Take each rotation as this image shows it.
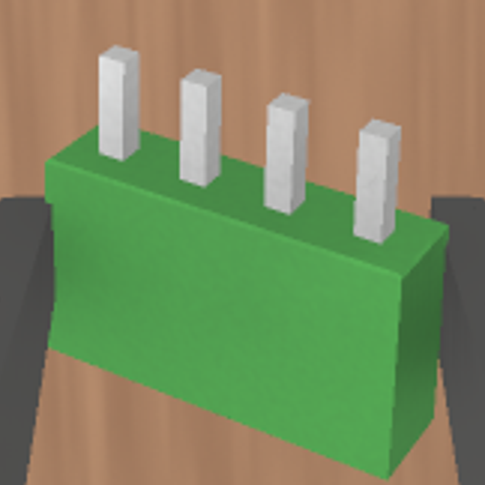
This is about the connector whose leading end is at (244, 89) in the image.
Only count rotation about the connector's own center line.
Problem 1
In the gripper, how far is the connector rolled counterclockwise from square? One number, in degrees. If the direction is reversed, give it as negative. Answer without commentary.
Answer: -30
